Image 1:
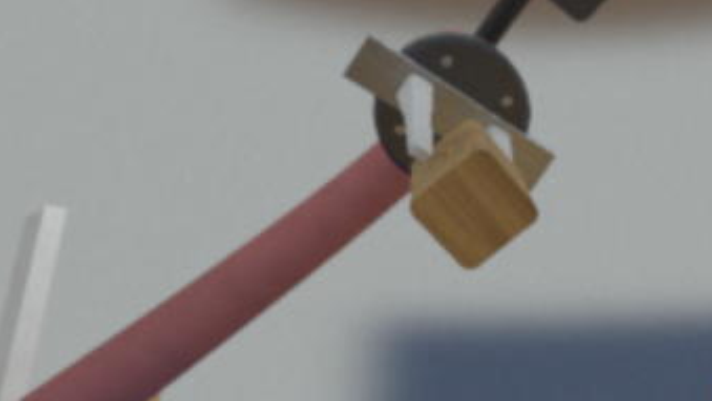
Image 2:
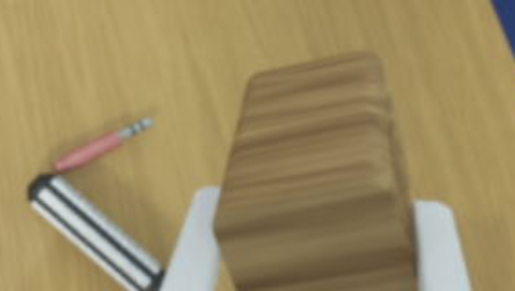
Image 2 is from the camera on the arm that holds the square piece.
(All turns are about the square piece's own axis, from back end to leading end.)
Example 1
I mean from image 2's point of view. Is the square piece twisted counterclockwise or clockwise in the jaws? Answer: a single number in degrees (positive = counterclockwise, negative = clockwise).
17.4
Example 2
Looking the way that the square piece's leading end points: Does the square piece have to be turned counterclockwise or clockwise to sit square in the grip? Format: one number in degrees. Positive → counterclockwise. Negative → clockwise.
-17.4
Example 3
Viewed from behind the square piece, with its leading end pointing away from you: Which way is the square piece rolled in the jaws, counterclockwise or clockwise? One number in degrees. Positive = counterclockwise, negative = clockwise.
17.4
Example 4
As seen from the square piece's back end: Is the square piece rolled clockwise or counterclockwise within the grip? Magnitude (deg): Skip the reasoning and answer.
counterclockwise, 17.4°
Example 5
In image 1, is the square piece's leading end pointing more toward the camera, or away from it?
toward
